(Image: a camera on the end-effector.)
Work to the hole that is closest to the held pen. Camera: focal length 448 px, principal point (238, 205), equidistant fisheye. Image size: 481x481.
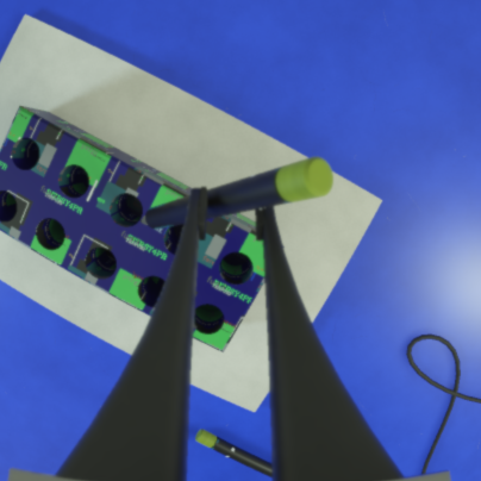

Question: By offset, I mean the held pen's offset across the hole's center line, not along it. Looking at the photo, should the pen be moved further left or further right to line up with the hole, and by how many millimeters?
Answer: Further left, 9 mm

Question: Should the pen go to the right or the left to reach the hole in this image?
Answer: The left

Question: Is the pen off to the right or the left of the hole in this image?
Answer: The right

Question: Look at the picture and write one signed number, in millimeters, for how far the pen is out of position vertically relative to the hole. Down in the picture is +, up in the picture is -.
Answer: +5 mm

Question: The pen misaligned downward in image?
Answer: Yes

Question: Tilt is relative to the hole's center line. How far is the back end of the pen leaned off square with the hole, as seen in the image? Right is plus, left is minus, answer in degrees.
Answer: 32°

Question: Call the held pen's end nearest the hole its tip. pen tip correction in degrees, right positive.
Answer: 32

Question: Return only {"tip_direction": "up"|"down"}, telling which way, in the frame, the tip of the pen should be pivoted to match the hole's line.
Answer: {"tip_direction": "up"}

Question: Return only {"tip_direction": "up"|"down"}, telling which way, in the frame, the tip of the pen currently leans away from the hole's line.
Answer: {"tip_direction": "down"}
